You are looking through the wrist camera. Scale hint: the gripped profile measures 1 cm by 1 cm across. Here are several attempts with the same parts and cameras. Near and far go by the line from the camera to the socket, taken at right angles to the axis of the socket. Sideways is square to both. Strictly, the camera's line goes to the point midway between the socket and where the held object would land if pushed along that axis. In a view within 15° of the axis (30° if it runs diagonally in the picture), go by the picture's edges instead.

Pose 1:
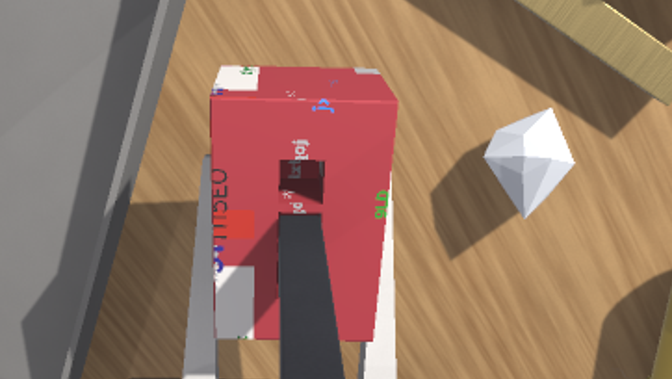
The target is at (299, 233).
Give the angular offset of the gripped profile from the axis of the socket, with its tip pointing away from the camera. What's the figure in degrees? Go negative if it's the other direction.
0
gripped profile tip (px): (299, 235)

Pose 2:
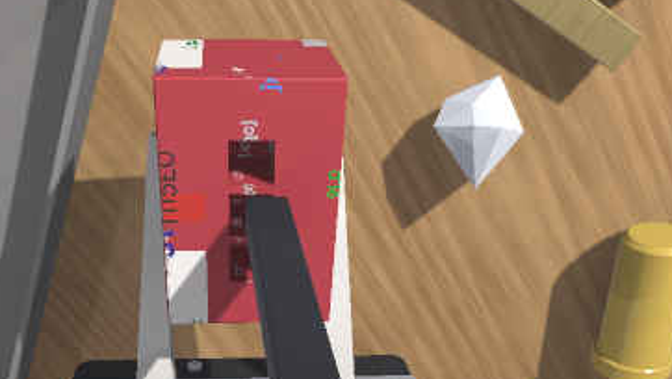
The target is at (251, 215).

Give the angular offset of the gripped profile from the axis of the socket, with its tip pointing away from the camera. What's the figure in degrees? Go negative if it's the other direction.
-1
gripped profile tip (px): (266, 216)

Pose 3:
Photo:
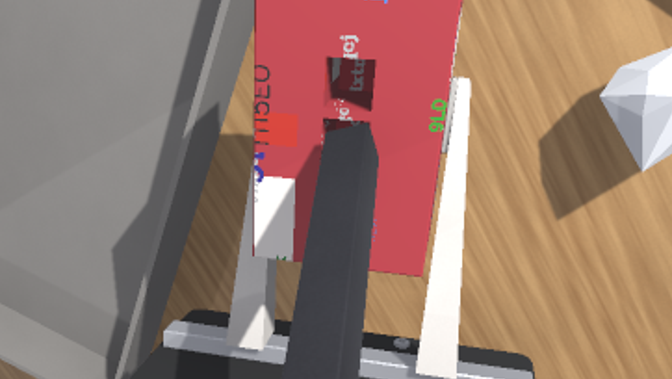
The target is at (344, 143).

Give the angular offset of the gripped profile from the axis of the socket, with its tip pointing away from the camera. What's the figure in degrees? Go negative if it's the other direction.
-15
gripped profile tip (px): (352, 146)

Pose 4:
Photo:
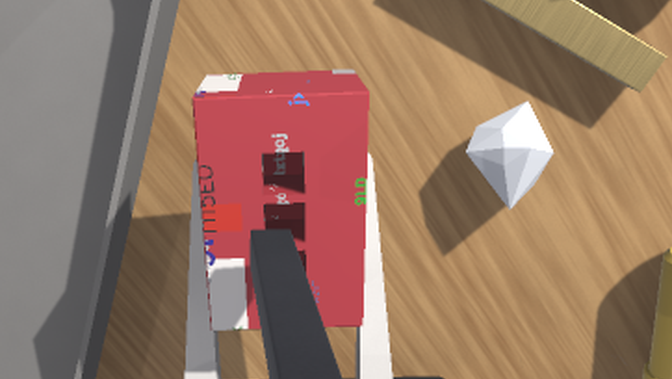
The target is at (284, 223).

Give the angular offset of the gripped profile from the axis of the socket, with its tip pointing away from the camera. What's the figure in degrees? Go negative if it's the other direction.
0
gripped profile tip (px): (270, 248)

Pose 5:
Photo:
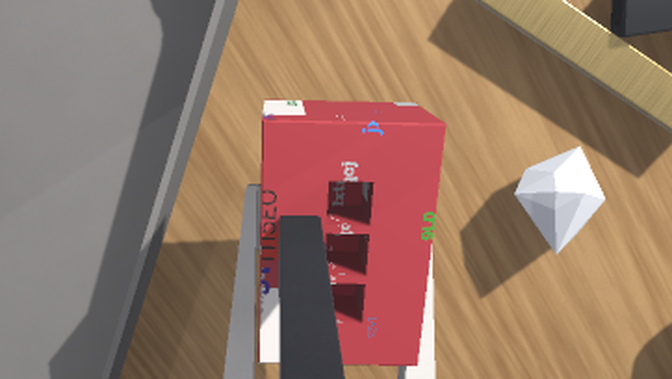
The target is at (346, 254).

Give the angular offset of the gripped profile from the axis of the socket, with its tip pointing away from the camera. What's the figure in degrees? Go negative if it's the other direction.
-5
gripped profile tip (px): (299, 235)

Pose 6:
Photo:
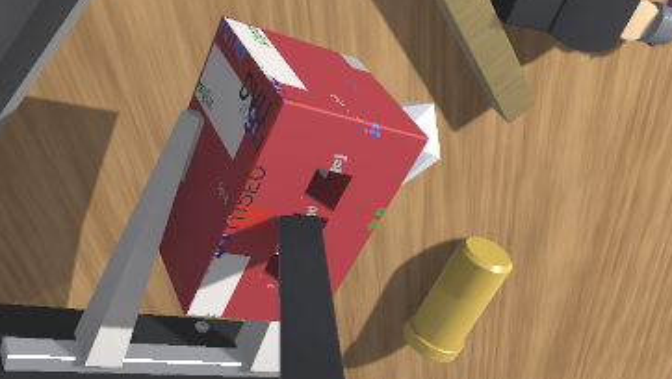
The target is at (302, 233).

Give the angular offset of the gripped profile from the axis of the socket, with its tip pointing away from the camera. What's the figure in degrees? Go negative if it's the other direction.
+26
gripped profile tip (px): (299, 235)

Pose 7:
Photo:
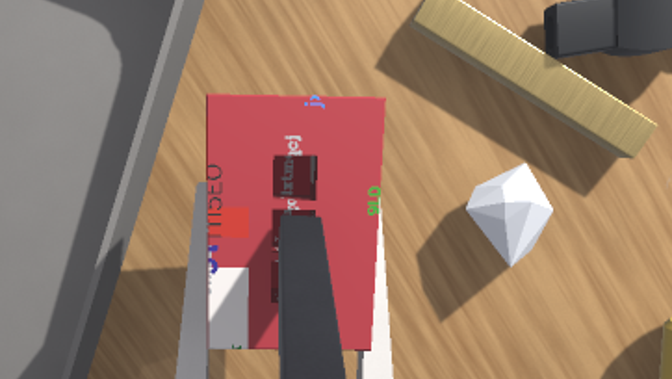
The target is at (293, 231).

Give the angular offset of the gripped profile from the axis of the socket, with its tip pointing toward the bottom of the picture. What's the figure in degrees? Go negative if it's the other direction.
-15
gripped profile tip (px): (299, 235)
